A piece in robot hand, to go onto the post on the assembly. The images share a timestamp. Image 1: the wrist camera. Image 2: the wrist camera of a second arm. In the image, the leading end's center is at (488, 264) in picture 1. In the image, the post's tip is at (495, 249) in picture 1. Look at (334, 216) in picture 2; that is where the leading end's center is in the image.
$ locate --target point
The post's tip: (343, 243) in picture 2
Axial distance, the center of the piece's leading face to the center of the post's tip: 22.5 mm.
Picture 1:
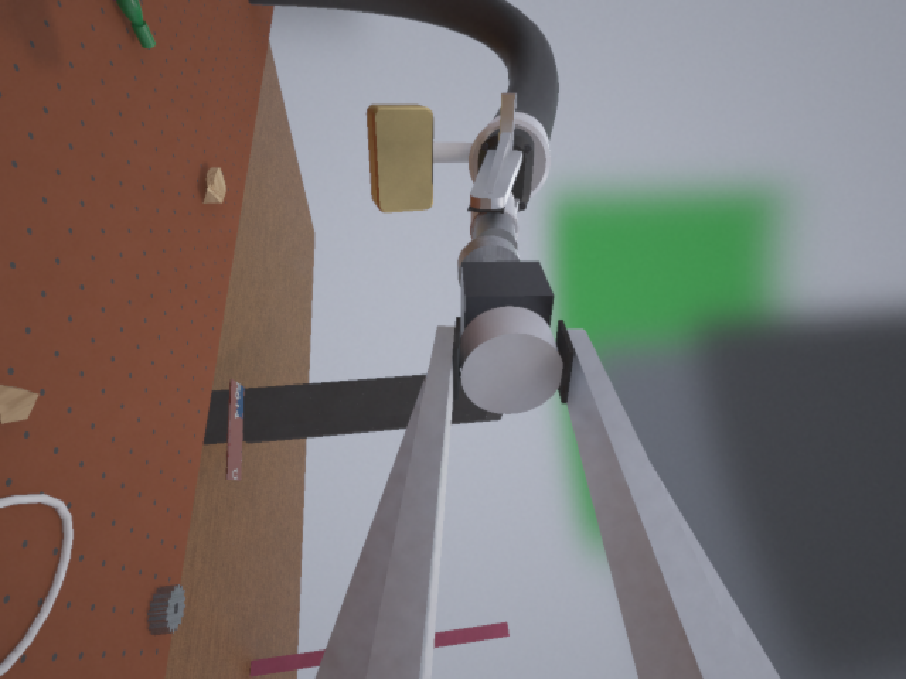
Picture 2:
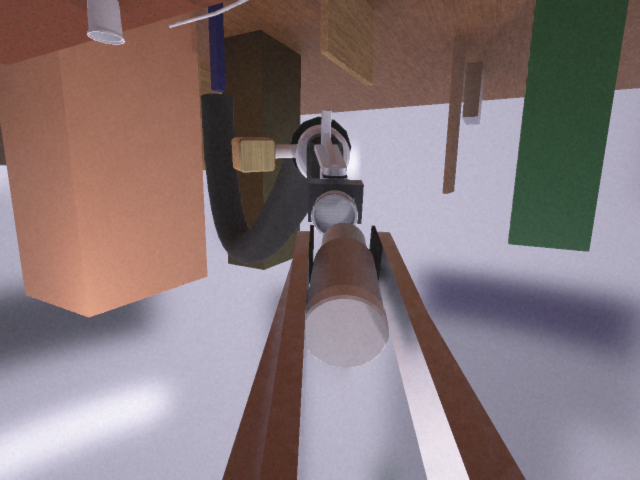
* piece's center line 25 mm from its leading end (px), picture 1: (496, 301)
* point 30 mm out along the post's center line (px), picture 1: (497, 286)
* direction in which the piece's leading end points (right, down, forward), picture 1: [-0.03, -0.54, 0.84]
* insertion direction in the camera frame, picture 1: [0.05, -0.54, 0.84]
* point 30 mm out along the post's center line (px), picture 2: (343, 218)
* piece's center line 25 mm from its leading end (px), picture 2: (335, 205)
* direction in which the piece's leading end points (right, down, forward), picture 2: [-0.06, 0.29, -0.96]
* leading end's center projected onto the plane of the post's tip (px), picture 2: (333, 235)
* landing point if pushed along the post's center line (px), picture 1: (487, 239)
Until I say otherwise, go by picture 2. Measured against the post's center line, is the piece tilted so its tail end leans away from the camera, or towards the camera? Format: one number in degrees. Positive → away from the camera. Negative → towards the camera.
+5
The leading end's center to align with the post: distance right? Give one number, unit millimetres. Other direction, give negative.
+4.0
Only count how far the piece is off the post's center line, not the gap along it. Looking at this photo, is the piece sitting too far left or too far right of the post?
It's sitting too far left.
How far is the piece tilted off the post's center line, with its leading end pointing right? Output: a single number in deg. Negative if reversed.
0
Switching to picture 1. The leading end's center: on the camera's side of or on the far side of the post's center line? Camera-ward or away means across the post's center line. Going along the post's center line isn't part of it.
camera's side
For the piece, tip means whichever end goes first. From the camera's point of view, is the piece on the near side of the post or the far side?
The near side.
